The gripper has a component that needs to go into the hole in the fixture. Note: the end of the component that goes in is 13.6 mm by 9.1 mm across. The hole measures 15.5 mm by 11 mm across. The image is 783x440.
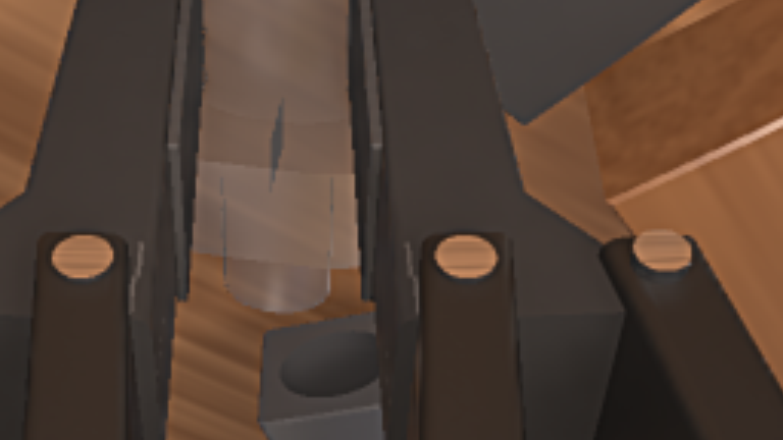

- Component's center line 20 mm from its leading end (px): (276, 172)
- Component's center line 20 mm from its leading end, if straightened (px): (226, 180)

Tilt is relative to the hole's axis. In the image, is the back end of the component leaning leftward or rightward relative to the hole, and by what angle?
Rightward, 17°

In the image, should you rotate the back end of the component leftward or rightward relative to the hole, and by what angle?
Leftward, 17°

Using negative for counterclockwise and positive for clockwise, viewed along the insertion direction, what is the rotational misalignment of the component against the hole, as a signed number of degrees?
+7°

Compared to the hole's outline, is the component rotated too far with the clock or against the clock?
with

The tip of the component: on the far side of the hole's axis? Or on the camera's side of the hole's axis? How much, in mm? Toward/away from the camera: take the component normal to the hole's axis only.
3.3 mm to the far side
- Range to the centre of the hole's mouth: 19.1 cm
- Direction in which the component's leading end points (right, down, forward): [0.00, 0.85, 0.52]
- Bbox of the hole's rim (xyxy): [280, 330, 391, 397]
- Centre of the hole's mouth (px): (335, 363)
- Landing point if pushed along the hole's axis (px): (309, 355)
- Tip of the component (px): (276, 287)

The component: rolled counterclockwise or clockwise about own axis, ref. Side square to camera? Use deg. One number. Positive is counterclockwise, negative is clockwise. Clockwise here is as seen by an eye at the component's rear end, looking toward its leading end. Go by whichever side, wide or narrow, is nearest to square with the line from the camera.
-10
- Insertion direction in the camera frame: [0.30, 0.80, 0.51]
